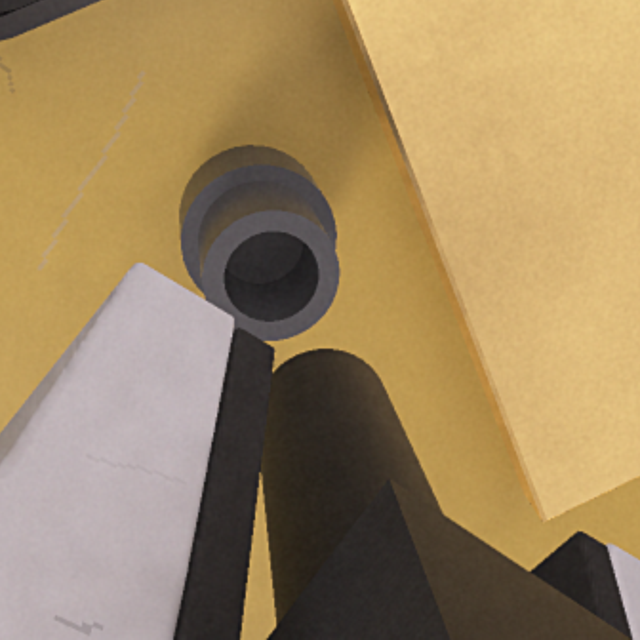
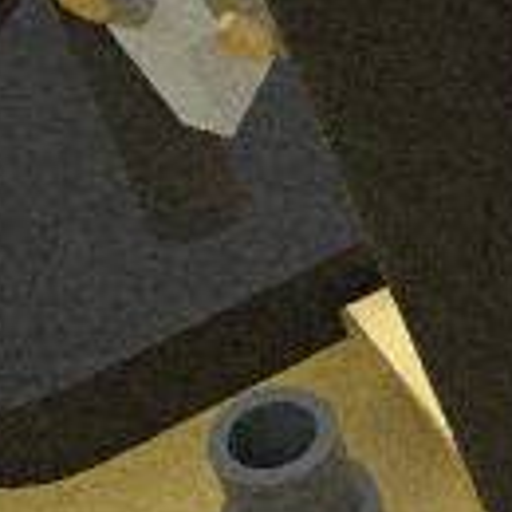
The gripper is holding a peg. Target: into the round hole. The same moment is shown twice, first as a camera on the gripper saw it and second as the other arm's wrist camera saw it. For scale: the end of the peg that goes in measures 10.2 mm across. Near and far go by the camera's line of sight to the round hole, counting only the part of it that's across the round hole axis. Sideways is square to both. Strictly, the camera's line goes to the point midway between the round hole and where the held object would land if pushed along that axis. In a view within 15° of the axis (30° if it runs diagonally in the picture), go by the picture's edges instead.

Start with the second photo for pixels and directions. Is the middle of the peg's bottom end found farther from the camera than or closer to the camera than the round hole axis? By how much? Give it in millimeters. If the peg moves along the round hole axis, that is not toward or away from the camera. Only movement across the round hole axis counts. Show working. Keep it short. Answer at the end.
The second photo: leading end at (195, 210), round hole at (272, 434)
The first photo: leading end at (322, 412), round hole at (271, 276)
Let g be the gap along the axis, d the offset away from the second photo's camera, and s the offset to the right in the second photo
s ≈ 0.4 mm
In the second photo it looks 24.8 mm out along the axis: 0.69 g + 0.73 d = 24.8
In the first photo it looks 11.1 mm out along the axis: 0.33 g - 0.94 d + 0.11 s = 11.1
Solving: g = 35.3 mm, d = 0.6 mm
Answer: 0.6 mm farther
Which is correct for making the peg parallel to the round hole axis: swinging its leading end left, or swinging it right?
Left
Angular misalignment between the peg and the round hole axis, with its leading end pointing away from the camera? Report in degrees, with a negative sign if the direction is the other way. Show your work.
If it were straight, the peg would be seen about 49° from end-on
It's seen about 54° from end-on
Its rear end leans 54 - 49 = 5° farther from the camera, so its leading end points closer to the camera
Answer: -5
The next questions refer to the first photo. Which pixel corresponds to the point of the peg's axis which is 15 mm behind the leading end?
(347, 502)
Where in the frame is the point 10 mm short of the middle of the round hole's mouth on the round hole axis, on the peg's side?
(282, 308)
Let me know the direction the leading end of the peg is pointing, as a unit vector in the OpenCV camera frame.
[-0.17, -0.15, 0.97]
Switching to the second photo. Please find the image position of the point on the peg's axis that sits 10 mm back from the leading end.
(164, 134)
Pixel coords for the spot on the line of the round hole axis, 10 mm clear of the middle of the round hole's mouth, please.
(251, 377)
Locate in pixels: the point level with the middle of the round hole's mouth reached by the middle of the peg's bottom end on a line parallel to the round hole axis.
(274, 429)
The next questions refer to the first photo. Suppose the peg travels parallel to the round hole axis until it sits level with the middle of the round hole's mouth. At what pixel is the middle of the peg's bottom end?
(274, 269)
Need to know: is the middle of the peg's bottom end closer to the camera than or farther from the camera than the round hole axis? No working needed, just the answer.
Closer
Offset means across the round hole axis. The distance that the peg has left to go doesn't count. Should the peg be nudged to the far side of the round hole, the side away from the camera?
Yes
